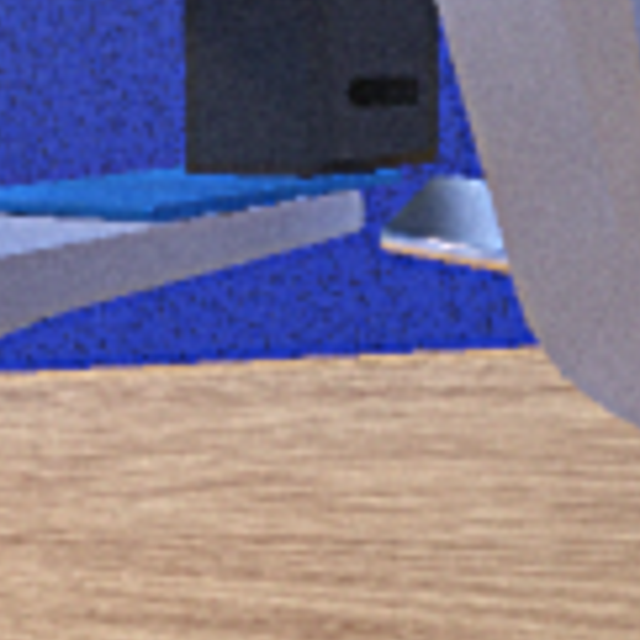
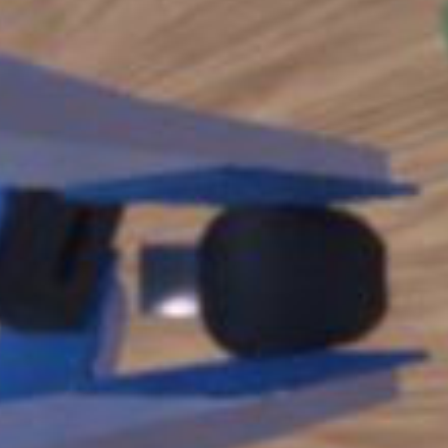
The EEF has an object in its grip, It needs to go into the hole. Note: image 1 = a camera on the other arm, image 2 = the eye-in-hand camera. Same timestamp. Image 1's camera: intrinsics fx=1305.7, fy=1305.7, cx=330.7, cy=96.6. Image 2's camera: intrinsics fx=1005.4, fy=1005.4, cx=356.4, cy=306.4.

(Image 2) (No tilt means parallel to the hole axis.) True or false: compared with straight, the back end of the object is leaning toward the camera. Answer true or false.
false

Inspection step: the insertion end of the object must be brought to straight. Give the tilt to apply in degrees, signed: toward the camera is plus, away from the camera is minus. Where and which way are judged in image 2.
-5°

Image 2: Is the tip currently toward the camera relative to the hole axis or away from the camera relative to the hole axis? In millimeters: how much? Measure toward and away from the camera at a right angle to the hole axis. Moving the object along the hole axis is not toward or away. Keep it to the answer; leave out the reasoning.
Away, 9.5 mm

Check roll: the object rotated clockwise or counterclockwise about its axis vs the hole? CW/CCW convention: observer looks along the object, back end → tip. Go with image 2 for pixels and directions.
Counterclockwise

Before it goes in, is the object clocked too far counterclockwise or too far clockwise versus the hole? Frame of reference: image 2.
counterclockwise

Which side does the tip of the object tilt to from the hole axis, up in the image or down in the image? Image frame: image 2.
Up

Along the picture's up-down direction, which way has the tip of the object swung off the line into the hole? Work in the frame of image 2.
Upward
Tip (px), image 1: (411, 211)
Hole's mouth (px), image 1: (384, 91)
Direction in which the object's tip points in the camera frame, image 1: [-0.80, -0.08, 0.60]
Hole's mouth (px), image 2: (73, 246)
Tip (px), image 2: (143, 280)
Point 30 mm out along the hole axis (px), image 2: (240, 233)
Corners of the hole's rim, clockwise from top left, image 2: (78, 204), (94, 214), (67, 290), (51, 281)
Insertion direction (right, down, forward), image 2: [-0.81, 0.02, 0.59]
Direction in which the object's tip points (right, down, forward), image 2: [-0.85, -0.01, 0.52]
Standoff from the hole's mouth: 2.7 mm
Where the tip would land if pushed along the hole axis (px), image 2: (130, 280)
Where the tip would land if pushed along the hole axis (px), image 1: (386, 209)
